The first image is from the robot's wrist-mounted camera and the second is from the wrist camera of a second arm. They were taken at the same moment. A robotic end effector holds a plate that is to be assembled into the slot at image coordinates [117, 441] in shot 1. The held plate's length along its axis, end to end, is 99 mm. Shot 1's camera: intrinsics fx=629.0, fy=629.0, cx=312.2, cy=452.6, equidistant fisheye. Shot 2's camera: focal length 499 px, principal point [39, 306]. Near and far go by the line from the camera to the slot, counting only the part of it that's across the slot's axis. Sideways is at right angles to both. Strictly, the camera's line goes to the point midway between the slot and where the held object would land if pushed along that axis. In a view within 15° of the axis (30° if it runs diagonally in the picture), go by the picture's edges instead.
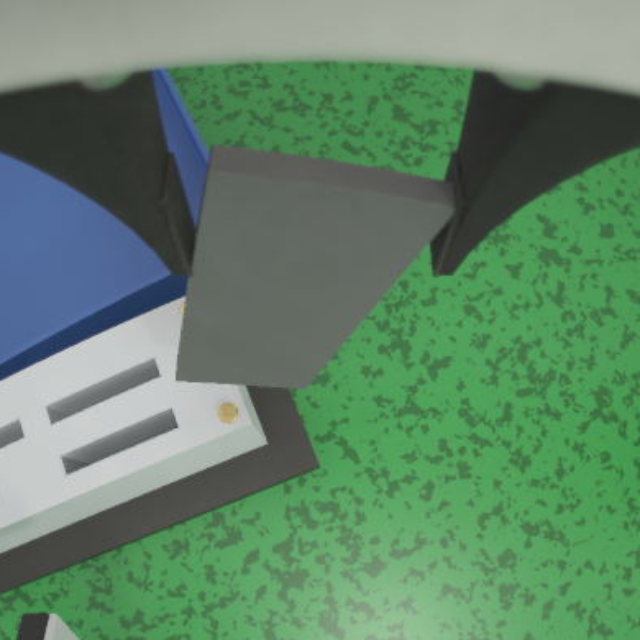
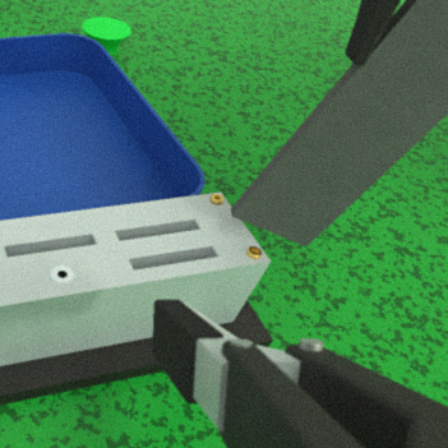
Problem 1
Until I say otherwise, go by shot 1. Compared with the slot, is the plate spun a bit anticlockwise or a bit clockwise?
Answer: clockwise
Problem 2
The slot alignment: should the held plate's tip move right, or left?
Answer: Left
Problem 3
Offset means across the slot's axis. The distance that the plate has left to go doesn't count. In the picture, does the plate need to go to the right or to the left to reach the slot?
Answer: It needs to go to the left.
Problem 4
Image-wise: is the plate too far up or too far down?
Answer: Too far up
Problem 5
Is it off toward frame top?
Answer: Yes
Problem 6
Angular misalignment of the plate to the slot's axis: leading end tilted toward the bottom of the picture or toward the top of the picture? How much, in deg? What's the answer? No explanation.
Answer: Down, 4.3 degrees
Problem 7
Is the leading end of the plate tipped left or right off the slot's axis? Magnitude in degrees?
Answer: Left, 16.5 degrees
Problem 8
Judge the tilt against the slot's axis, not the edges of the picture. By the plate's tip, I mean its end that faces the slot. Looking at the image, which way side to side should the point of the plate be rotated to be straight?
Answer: Right
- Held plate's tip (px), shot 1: [241, 376]
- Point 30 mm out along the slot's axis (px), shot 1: [79, 425]
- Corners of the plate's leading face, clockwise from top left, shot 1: [176, 364], [305, 372], [305, 389], [175, 381]
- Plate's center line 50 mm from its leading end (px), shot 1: [274, 306]
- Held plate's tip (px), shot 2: [268, 228]
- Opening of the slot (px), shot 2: [174, 256]
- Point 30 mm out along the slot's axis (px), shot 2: [196, 202]
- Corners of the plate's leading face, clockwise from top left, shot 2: [229, 209], [303, 239], [306, 247], [231, 216]
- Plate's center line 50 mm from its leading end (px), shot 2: [362, 129]
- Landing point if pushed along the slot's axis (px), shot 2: [261, 240]
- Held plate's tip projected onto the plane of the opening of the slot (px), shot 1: [245, 382]
